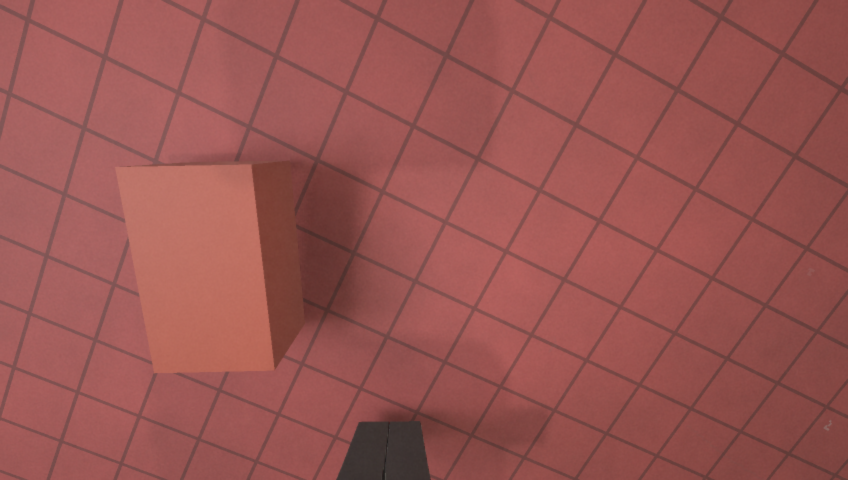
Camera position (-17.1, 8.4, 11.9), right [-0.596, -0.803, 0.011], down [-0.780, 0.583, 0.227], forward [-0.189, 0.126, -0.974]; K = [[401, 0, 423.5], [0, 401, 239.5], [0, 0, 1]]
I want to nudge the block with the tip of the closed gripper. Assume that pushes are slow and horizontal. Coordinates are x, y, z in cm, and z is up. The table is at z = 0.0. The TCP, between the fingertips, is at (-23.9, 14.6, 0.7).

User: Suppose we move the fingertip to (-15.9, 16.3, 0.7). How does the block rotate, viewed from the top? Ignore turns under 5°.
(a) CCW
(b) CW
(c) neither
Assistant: b
